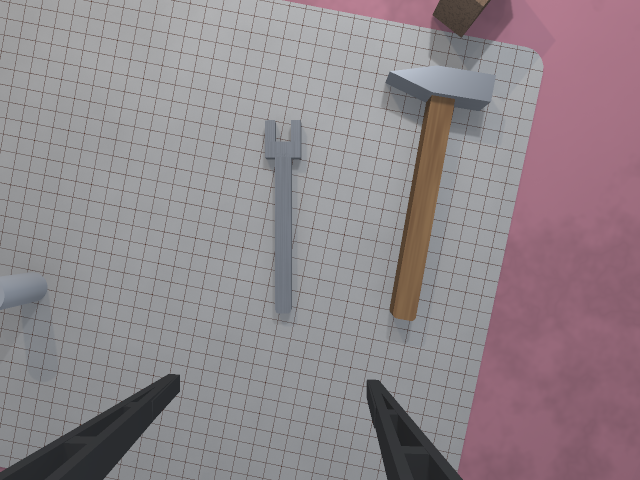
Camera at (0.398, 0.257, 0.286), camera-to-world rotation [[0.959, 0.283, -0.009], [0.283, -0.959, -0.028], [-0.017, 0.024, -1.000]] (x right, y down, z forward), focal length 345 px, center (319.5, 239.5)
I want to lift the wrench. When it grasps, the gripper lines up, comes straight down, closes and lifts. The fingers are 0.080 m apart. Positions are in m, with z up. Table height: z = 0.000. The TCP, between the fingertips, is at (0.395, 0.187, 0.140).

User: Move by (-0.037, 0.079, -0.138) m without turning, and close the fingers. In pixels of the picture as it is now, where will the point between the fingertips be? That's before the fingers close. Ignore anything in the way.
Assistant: (281, 206)

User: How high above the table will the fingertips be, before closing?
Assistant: 0.003 m

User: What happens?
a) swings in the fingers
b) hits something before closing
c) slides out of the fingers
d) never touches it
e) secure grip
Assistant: e

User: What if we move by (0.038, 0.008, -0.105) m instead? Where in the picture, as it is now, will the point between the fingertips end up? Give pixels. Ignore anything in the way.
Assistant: (347, 325)

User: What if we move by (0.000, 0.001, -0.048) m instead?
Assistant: (286, 346)

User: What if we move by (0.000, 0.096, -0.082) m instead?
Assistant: (332, 191)

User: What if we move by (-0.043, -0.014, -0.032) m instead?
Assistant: (195, 360)
